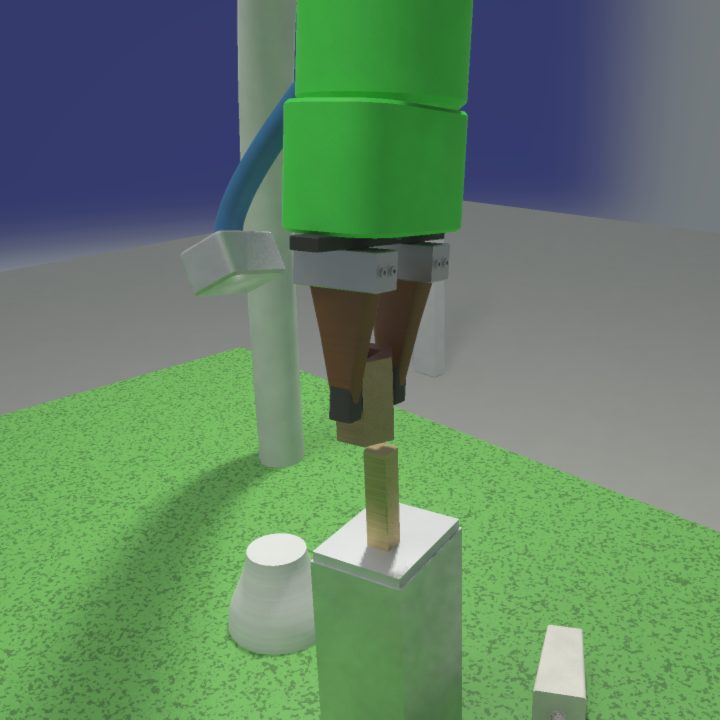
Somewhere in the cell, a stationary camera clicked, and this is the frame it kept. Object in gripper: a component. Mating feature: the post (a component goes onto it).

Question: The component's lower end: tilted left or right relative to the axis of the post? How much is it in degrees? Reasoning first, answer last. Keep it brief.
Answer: Lower end at (366, 433)
20 mm back along its center line: (364, 394)
If it were straight, that would be at (364, 394)
The difference has a component of 0.0 px left
At about 2.14 px/mm, that's 0.0 / 2.14 = 0.0 mm
Its rear end leans asin(0.0 / 20) = 0° that way
So: 0°
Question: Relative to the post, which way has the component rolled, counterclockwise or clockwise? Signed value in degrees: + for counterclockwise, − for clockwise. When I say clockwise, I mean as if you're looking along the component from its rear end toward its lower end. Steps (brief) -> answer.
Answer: Across its lower end, its midline runs from (340, 428) to (392, 439)
Matched to the post, that would run from (340, 428) to (392, 439)
So it's rolled about 0°
So: 0
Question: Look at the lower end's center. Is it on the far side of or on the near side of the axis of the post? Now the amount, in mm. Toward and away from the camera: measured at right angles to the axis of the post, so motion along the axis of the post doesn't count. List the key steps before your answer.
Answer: Lower end at (366, 433), post at (380, 448)
Gap along the axis ≈ 11.3 mm
Pushed straight on, it lands at (366, 455)
Its miss has a component of 6.1 px to the near side
Scale that way ≈ 0.9 px/mm
Offset = 6.1 / 0.9 = 6.8 mm
So: near side, 6.8 mm
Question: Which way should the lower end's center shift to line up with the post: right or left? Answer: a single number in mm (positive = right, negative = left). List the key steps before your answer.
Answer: Lower end at (366, 433), post at (380, 448)
Gap along the axis ≈ 11.3 mm
Pushed straight on, it lands at (366, 455)
Its miss has a component of 13.8 px left
Scale that way ≈ 2.07 px/mm
Offset = 13.8 / 2.07 = 6.7 mm
So: +6.7
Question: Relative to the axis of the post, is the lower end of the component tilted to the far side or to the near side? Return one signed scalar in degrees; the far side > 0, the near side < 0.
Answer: 0
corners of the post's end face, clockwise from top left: (362, 451), (376, 441), (398, 446), (385, 456)
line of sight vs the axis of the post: 65°
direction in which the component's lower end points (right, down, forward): [0.04, 0.94, 0.33]
